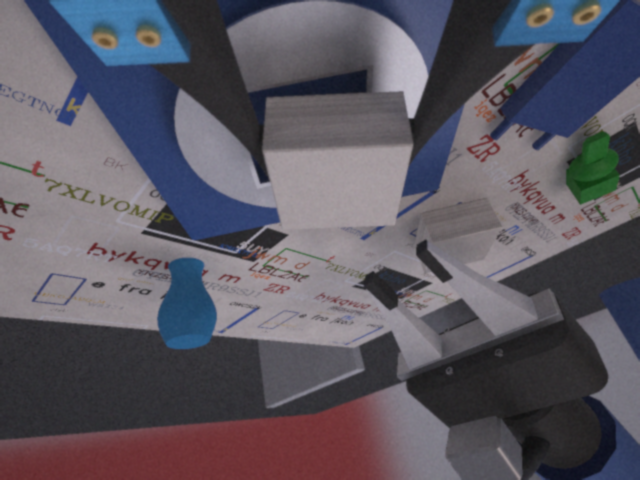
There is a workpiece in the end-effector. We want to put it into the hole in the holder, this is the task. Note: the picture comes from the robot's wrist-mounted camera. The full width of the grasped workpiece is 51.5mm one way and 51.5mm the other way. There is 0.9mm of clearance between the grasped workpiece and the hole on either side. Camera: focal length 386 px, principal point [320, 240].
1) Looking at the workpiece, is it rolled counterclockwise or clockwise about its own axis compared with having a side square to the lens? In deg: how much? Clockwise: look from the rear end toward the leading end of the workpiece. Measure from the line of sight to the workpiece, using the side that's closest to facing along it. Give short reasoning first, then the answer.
Across its leading end, its midline runs from [277, 144] to [393, 139]
Square to the camera, that would run from [278, 145] to [393, 138]
So it's rolled about 1° clockwise
=> 1° clockwise
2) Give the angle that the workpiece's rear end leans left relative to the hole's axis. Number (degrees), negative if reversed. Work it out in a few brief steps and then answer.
Leading end at [335, 142]
20 mm back along its center line: [337, 178]
If it were straight, that would be at [346, 177]
The difference has a component of 9.0 px left
At about 2.46 px/mm, that's 9.0 / 2.46 = 3.7 mm
Its rear end leans asin(3.7 / 20) = 11° that way, so its leading end points right
=> 11
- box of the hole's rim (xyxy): [231, 70, 368, 185]
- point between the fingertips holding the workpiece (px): [336, 168]
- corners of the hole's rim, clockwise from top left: [231, 97], [368, 70], [364, 164], [260, 185]
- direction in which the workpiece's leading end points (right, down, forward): [-0.02, -0.86, 0.50]
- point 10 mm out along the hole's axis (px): [311, 151]
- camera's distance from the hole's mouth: 17.6 cm
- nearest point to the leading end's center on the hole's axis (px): [310, 146]
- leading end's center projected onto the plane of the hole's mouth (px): [332, 131]
